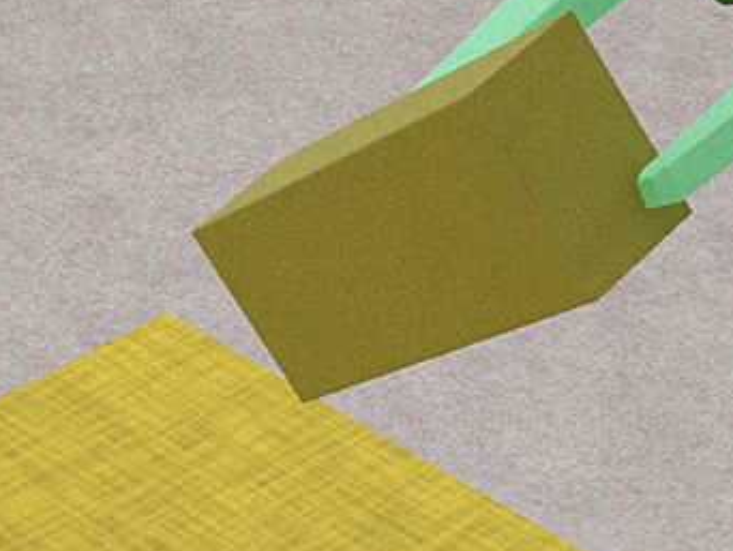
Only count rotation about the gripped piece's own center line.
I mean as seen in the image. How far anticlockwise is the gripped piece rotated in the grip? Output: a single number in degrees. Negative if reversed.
12
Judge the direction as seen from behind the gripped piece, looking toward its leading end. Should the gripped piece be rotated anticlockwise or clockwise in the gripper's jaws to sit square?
Anticlockwise
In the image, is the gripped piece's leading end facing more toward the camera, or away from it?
Toward
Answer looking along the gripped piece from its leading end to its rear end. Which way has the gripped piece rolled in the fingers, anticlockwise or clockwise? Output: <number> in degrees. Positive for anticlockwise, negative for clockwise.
12
